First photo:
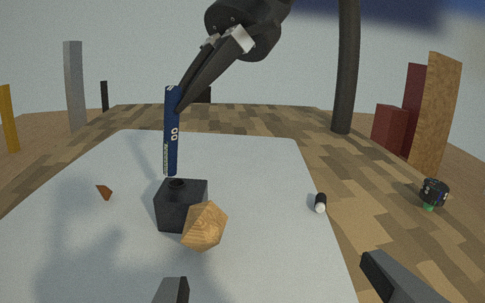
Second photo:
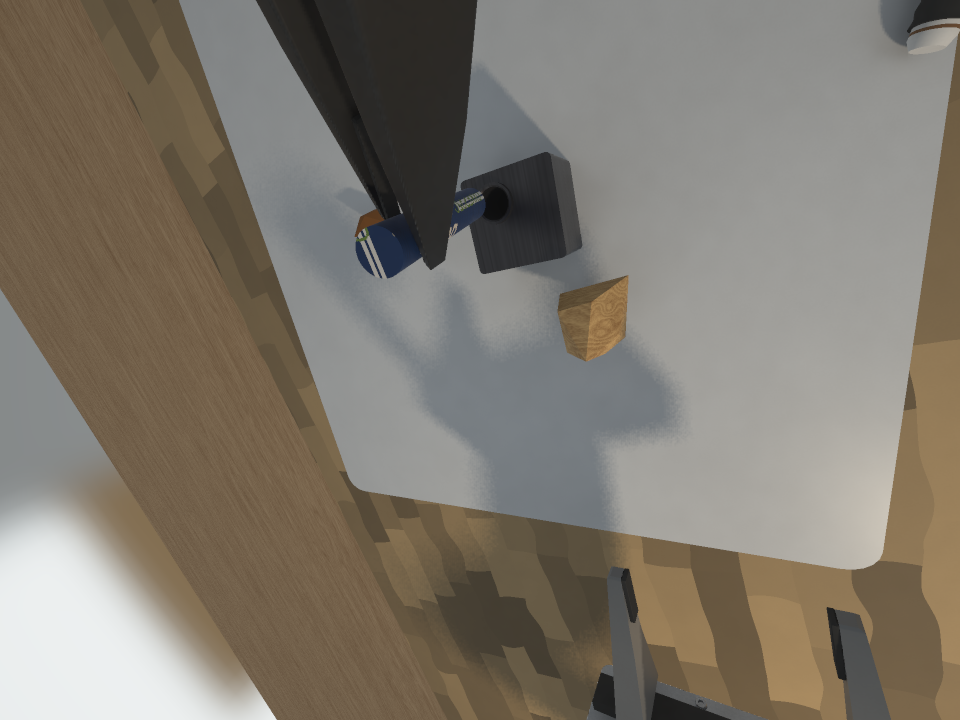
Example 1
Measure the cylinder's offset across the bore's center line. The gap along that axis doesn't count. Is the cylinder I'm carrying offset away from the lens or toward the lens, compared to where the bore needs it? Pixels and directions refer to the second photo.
It's offset away from the lens.

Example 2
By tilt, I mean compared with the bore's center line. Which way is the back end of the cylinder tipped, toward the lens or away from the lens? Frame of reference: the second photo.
Toward the lens

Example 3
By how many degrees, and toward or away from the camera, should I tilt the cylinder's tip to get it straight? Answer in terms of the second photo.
10.0 degrees, toward the camera.

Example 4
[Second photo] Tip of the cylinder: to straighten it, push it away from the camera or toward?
Toward

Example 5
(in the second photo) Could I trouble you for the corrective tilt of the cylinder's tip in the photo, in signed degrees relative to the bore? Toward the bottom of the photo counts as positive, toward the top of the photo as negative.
+7.7°

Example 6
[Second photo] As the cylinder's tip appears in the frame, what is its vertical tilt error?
Tip tilted up

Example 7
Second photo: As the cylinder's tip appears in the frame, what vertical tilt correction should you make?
Tip tilted down
